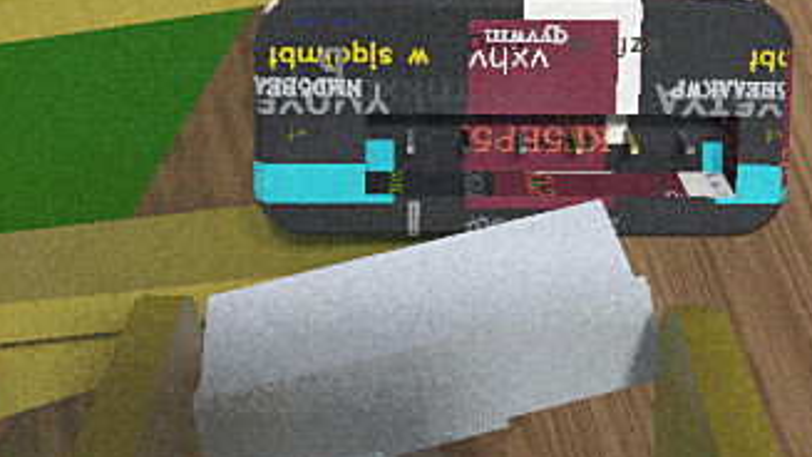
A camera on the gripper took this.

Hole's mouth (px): (552, 155)
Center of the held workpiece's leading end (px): (414, 284)
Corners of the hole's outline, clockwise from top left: (365, 113), (739, 115), (736, 196), (365, 195)
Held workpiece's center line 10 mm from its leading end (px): (424, 342)
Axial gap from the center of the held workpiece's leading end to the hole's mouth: 13.2 mm
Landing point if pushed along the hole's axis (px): (413, 228)
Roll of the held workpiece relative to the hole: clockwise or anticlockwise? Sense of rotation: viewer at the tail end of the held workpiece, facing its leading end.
Anticlockwise
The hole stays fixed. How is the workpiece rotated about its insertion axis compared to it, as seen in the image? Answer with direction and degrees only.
counterclockwise 13 degrees
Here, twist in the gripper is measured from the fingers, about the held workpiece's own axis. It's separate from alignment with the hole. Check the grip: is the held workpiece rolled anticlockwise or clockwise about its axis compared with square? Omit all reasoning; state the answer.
Anticlockwise
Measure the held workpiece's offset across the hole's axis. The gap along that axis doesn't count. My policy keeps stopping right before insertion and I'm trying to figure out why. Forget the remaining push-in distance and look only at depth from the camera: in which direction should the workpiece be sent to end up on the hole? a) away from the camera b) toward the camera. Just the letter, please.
b
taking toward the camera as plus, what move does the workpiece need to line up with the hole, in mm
+5.6 mm
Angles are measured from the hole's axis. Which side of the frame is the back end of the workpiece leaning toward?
Right
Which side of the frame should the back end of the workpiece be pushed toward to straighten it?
Left
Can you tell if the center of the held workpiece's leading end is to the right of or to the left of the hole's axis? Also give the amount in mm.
15.8 mm left
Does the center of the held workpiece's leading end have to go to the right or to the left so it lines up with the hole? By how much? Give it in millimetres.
15.8 mm right
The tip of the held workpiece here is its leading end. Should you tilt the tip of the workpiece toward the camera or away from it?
away
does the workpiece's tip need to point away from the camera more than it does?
yes
